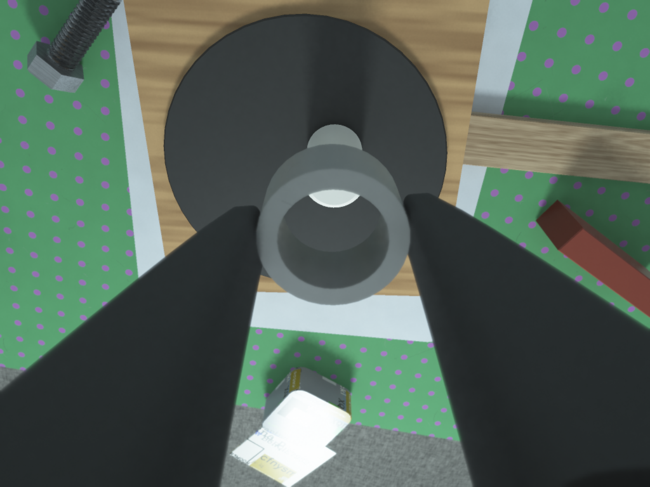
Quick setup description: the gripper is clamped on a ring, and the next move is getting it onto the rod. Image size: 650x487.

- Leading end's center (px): (332, 209)
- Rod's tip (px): (334, 181)
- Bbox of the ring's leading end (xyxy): [265, 144, 399, 266]
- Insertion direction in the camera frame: [0.02, -0.49, 0.87]
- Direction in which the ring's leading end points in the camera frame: [0.00, -0.46, 0.89]
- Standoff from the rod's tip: 61 mm
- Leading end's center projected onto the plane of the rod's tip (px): (333, 135)
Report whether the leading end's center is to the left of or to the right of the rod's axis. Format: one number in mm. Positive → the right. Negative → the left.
-1
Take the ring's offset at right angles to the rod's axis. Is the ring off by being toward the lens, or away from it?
Toward the lens, 18 mm.
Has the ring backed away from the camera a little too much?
No
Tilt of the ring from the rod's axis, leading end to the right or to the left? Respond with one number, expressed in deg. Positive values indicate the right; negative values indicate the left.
-1.1
